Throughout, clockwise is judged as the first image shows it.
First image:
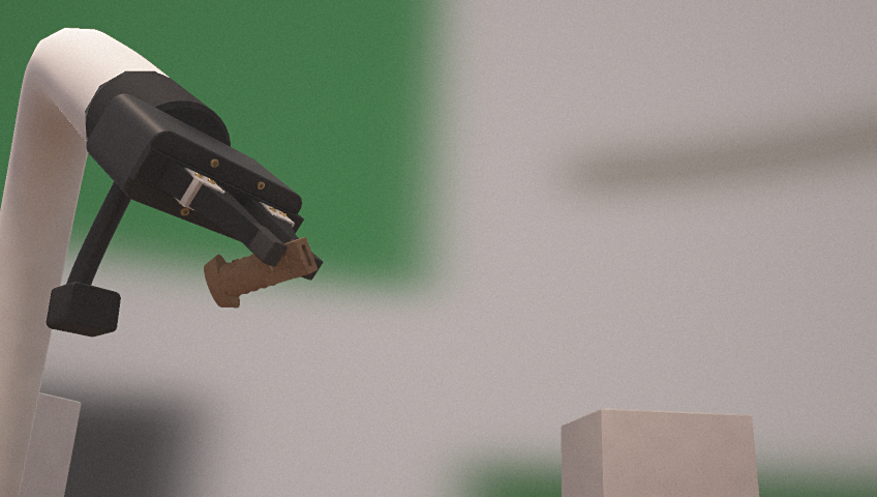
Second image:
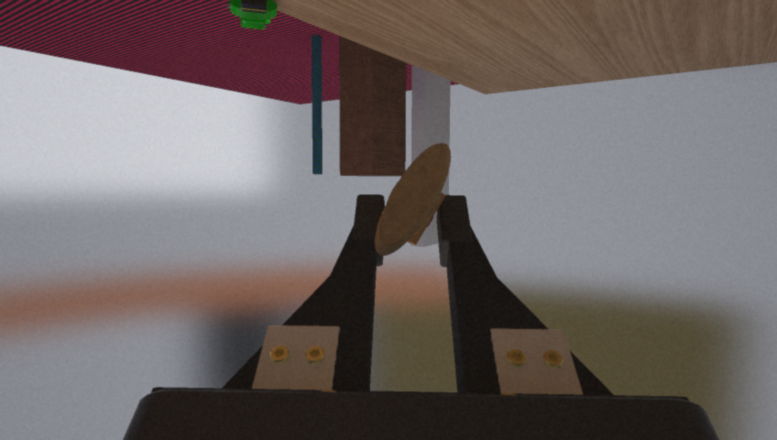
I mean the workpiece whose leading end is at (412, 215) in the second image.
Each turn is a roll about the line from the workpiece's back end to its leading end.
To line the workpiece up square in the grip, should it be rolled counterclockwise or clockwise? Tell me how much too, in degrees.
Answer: Clockwise, 30.5 degrees
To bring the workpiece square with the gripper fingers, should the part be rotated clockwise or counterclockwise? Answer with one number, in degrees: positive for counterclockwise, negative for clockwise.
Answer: -30.5
